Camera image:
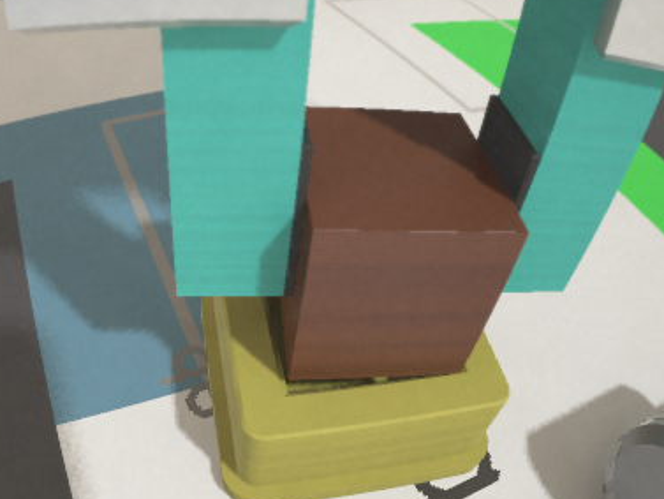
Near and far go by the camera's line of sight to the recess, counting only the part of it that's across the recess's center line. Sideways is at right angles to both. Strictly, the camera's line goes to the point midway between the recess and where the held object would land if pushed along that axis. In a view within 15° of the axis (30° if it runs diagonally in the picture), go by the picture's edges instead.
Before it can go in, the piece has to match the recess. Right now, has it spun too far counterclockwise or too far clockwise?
clockwise
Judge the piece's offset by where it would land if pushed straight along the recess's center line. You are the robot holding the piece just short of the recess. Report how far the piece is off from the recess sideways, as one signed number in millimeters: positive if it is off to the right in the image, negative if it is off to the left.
+1.0 mm
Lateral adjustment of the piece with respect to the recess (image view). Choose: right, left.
Left
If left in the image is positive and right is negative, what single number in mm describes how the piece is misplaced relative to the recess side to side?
-1.0 mm
